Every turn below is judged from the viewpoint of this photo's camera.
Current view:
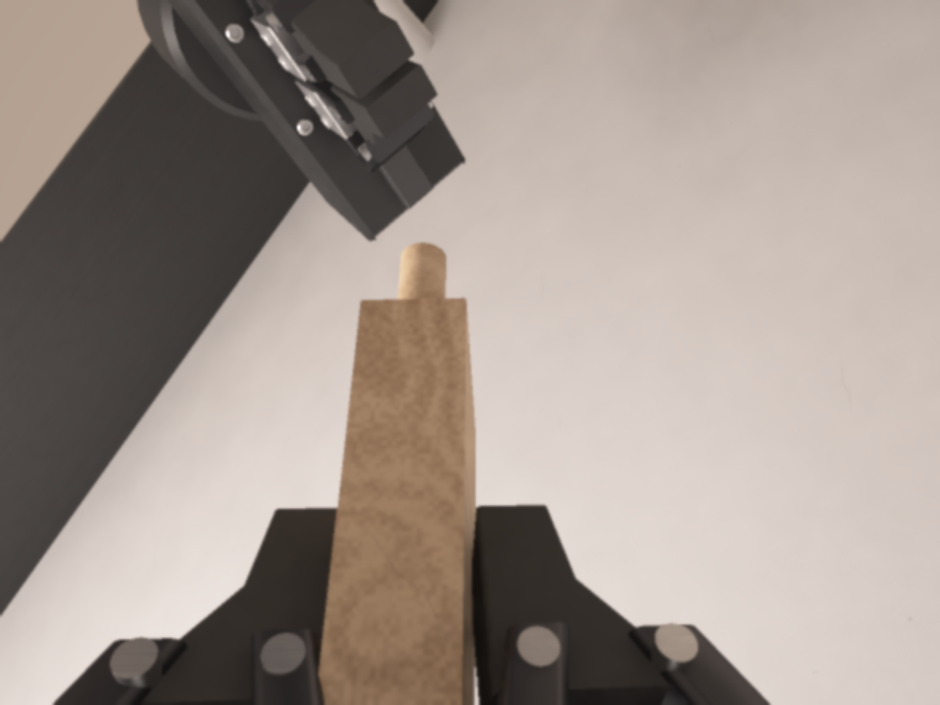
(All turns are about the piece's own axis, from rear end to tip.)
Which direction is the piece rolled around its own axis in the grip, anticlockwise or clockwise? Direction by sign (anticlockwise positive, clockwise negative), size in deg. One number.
6
